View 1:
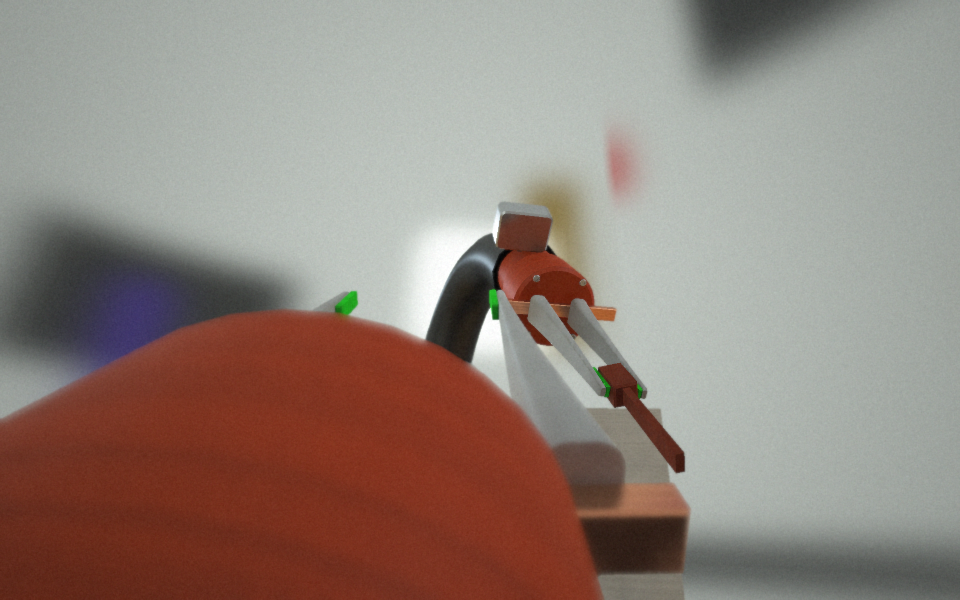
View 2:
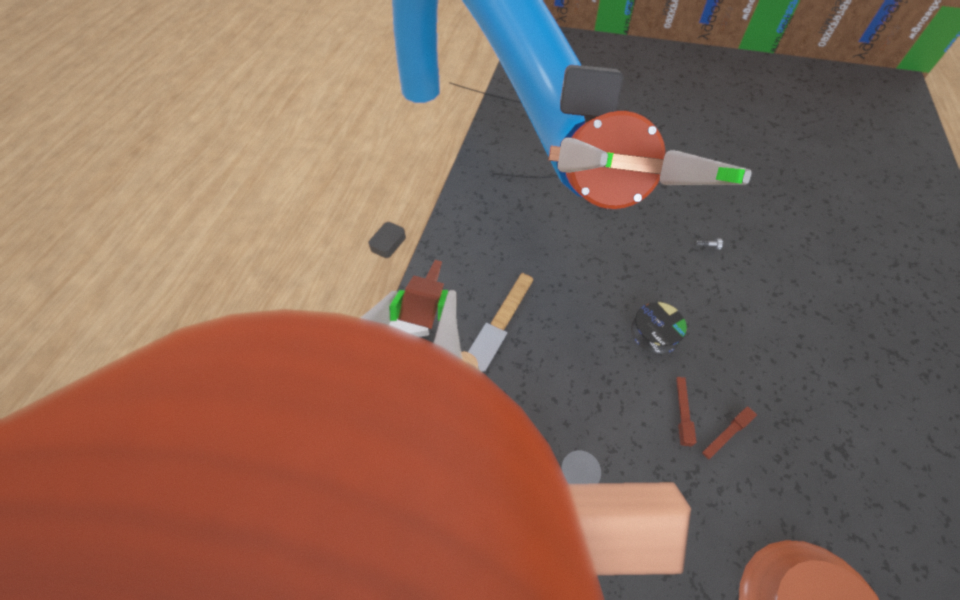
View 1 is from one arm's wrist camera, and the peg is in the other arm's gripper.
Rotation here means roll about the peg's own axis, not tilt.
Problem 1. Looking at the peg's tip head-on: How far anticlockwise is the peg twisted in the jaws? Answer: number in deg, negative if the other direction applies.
16
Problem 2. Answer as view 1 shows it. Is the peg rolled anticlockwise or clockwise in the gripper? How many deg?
Anticlockwise, 16 degrees
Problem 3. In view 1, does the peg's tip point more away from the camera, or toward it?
Toward
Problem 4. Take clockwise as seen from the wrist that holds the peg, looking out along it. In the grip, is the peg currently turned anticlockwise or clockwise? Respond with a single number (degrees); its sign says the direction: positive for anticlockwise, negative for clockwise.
-16
